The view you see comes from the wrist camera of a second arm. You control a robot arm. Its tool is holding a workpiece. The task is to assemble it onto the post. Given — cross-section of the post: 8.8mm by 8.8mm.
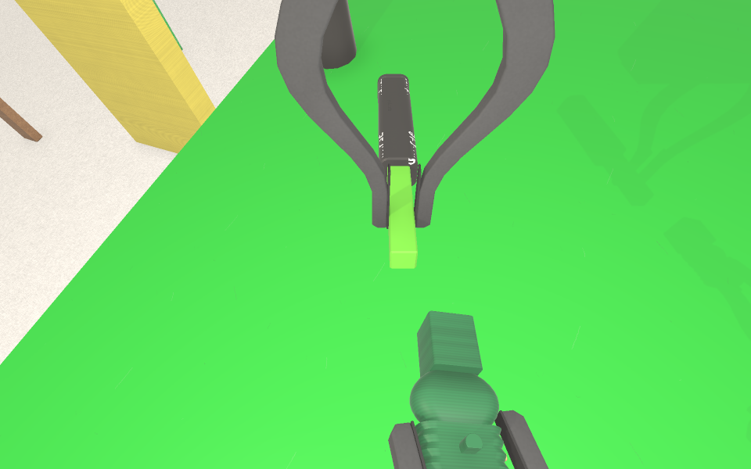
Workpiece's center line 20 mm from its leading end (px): (453, 394)
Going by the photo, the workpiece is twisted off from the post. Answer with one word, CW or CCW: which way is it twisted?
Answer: CW
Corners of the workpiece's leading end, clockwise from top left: (428, 309), (474, 315), (458, 338), (416, 333)
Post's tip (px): (403, 261)
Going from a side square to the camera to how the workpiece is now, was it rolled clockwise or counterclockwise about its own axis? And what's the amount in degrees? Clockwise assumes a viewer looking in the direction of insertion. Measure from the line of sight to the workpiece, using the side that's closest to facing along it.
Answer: 22° clockwise
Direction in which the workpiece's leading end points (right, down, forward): [0.00, -0.72, 0.69]
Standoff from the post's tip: 23.9 mm
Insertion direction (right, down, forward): [0.00, -0.72, 0.69]
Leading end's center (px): (444, 324)
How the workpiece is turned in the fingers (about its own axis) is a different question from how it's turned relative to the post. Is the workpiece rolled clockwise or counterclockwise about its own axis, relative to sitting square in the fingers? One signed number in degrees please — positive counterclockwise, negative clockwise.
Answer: -1
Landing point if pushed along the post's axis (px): (435, 259)
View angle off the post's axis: 50°
